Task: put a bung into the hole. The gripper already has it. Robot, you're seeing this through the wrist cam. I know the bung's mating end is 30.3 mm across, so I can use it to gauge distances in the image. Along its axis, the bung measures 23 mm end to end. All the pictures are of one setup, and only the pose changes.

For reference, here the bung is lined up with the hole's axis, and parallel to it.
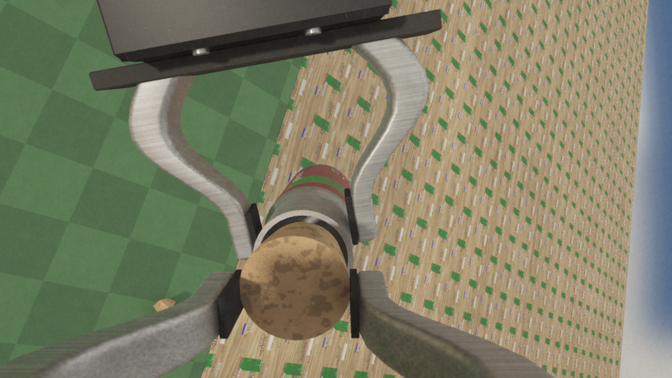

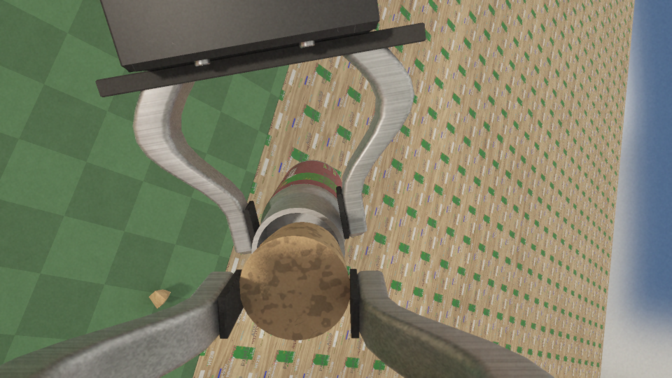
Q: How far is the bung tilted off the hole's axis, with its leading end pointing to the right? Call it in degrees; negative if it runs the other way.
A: 2
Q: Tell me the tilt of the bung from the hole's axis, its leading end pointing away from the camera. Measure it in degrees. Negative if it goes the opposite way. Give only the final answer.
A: 1
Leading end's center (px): [302, 260]
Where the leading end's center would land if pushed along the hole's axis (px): [305, 247]
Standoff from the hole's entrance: 12.3 mm

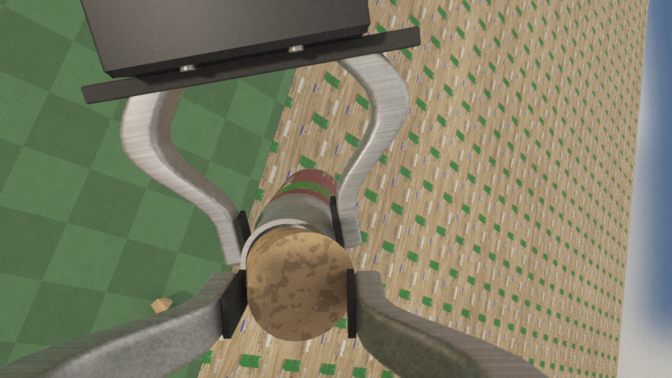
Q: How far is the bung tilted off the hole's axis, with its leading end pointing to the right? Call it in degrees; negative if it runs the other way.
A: -17
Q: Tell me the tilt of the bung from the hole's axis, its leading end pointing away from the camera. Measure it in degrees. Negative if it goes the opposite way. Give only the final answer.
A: 13
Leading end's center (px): [286, 265]
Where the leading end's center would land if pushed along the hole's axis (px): [288, 258]
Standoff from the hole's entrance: 6.7 mm

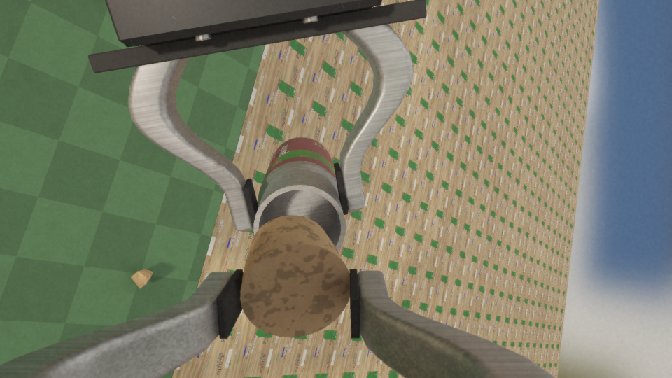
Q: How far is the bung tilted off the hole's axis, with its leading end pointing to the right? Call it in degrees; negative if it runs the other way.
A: -8
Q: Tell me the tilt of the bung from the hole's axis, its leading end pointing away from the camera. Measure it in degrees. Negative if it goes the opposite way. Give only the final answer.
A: -6
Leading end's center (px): [289, 251]
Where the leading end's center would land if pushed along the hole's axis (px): [291, 232]
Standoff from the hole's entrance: 17.3 mm

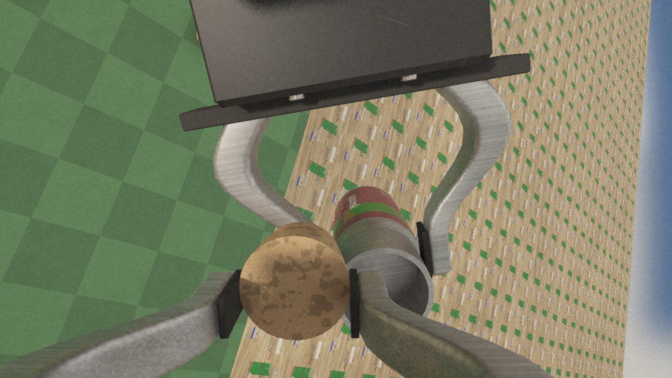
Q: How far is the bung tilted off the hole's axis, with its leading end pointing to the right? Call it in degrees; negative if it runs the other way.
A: -1
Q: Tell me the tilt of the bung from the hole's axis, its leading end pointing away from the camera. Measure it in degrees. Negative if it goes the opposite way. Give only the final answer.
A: 0
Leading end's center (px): [301, 260]
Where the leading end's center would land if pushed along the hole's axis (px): [301, 259]
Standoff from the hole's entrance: 0.5 mm

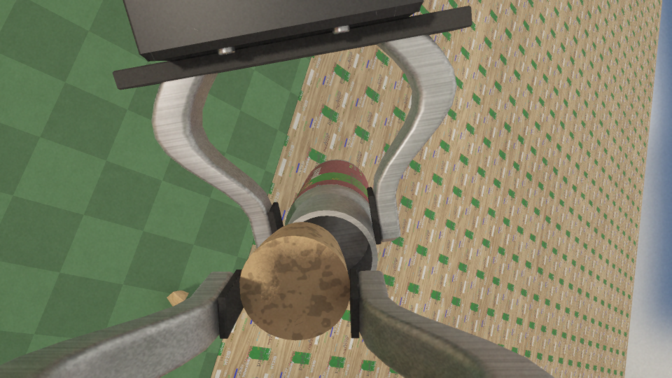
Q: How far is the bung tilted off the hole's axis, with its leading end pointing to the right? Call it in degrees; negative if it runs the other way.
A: -1
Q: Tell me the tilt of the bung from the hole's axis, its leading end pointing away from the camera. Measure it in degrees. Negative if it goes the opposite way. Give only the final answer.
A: 2
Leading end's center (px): [302, 260]
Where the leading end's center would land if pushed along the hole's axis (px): [302, 259]
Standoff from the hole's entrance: 0.6 mm

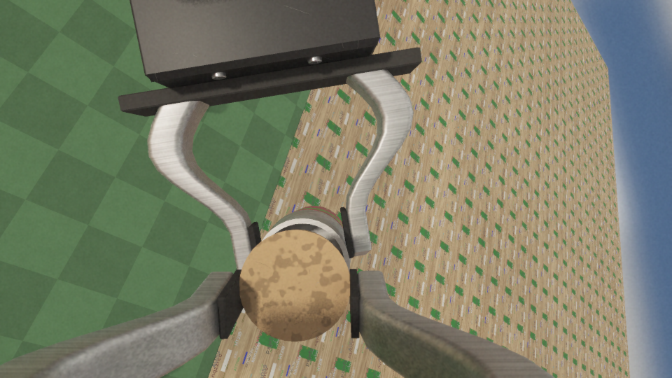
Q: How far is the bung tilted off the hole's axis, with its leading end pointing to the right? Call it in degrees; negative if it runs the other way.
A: -1
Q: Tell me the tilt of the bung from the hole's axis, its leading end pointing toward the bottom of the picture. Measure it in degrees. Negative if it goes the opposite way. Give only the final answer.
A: 0
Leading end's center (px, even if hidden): [300, 270]
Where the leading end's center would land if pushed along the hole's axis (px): [302, 266]
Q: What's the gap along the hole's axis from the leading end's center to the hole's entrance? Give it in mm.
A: Unclear from nearly end-on: probably 0 to 14 mm. A side view would help.
